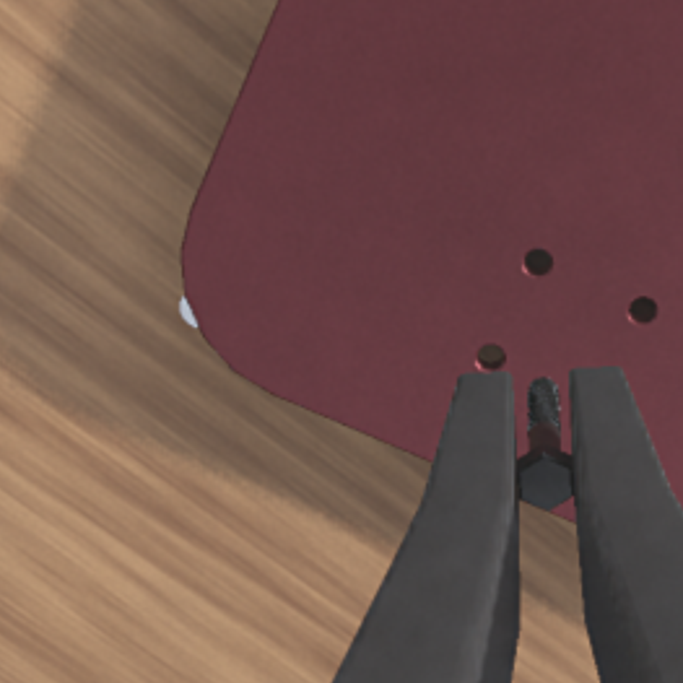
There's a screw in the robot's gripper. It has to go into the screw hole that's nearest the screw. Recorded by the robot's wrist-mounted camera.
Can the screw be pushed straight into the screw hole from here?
Yes. It's lined up and straight, so guide it straight in.
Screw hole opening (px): (537, 263)
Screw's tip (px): (543, 391)
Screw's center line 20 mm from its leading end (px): (545, 476)
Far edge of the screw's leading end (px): (543, 405)
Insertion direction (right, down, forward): [-0.05, -0.35, 0.93]
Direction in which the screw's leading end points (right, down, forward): [-0.04, -0.36, 0.93]
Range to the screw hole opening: 19.8 cm
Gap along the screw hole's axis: 42.6 mm
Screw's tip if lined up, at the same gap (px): (544, 390)
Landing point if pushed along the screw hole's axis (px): (536, 264)
